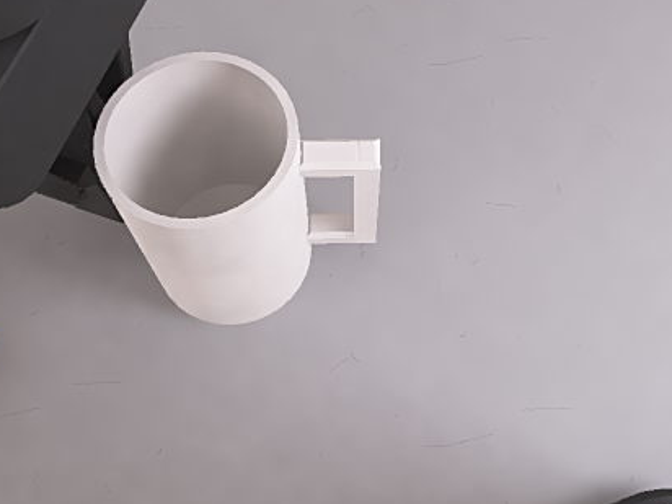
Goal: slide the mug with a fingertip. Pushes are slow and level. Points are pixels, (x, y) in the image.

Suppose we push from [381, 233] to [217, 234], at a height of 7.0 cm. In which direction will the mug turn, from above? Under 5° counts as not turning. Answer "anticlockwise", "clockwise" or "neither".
clockwise

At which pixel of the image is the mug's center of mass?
[235, 206]

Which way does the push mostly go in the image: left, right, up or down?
left
